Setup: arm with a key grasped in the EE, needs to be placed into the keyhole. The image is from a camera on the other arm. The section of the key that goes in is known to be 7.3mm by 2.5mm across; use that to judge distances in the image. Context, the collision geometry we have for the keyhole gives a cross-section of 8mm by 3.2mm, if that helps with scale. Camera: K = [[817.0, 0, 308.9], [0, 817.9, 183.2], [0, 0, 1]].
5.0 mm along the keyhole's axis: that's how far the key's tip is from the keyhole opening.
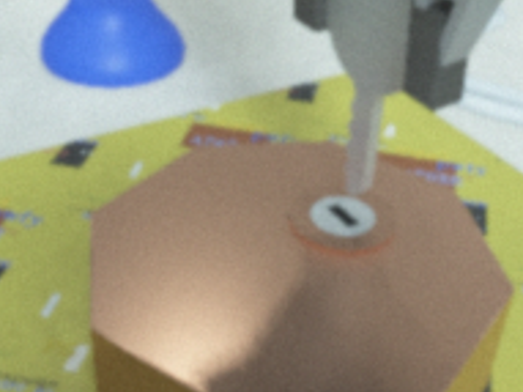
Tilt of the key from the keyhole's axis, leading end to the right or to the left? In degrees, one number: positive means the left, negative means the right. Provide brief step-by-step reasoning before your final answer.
Leading end at [354, 191]
30 mm back along its center line: [372, 59]
If it were straight, that would be at [372, 59]
The difference has a component of 0.0 px to the right
At about 5.43 px/mm, that's 0.0 / 5.43 = 0.0 mm
Its back end leans asin(0.0 / 30) = 0° that way
=> 0

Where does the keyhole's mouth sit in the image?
[342, 215]

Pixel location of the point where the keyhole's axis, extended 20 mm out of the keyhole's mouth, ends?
[353, 132]

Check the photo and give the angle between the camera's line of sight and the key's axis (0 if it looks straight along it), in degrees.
55 deg

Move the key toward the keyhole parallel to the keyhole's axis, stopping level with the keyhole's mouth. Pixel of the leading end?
[351, 211]
